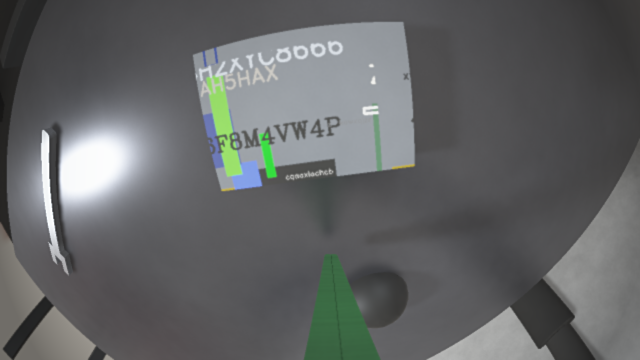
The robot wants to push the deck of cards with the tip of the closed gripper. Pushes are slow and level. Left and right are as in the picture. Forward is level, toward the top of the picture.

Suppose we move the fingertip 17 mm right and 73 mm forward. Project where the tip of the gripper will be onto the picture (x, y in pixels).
(374, 113)

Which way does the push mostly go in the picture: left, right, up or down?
up

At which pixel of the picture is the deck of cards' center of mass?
(306, 104)

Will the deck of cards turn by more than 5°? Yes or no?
Yes
